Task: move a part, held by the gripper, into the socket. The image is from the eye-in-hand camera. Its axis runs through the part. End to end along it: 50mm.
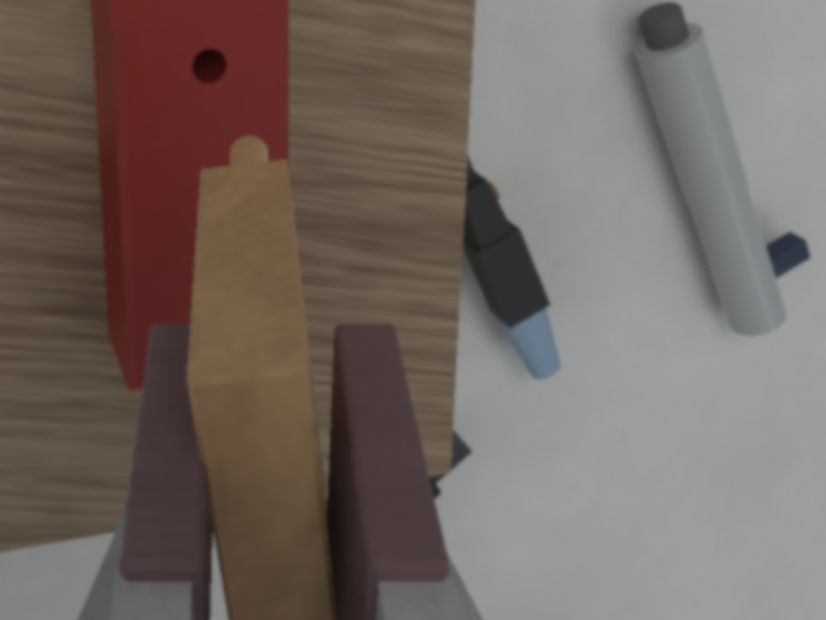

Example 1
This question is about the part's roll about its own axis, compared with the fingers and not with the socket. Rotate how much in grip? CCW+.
-7°
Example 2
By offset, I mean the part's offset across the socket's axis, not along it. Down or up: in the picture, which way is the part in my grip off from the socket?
down
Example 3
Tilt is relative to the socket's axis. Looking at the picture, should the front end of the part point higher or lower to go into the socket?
lower
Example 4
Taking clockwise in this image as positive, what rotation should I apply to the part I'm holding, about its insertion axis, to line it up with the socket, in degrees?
+7°
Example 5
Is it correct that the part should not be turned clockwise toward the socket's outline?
No
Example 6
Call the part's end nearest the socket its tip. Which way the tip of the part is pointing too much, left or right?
It points too much to the right.
